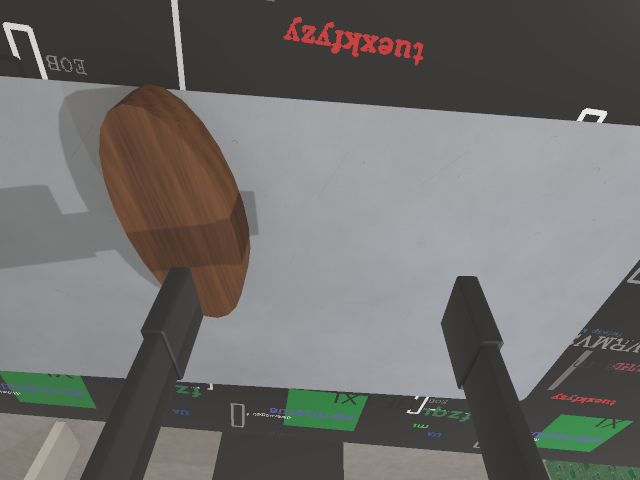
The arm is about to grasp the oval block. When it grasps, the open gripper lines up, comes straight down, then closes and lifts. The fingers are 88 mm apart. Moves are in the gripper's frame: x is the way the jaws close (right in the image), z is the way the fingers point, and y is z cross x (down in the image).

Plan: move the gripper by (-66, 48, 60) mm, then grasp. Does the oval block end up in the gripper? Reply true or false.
true

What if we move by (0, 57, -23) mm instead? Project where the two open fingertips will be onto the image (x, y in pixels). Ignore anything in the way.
(208, 432) and (428, 440)

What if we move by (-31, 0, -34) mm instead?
(56, 379) and (365, 390)

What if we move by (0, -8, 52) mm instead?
(226, 193) and (424, 199)
